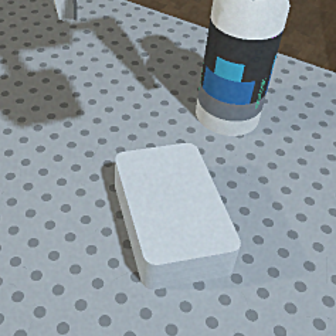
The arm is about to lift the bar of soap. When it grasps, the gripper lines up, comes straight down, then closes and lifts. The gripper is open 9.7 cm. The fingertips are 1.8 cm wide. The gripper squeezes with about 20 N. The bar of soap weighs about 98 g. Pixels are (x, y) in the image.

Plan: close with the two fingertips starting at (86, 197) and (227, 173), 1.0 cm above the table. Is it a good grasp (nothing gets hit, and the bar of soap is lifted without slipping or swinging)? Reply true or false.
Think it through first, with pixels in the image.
Way in: clear.
The fingers overlap it by 1.6 cm from their tips.
Width at the pads: 5.5 cm
Once gripped, the pads press on it head-on.
Weight: about 98 g
Center of mass: (171, 210), 2.4 cm horizontally from the middle of where it's gripped
The pads can hold that.
Answer: true
